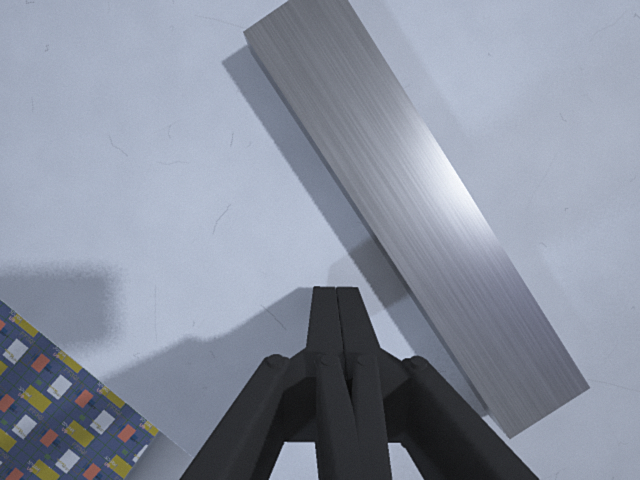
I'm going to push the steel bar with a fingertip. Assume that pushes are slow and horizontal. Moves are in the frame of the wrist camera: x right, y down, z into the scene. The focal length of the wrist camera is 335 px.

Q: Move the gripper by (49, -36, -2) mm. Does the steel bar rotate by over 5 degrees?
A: Yes.
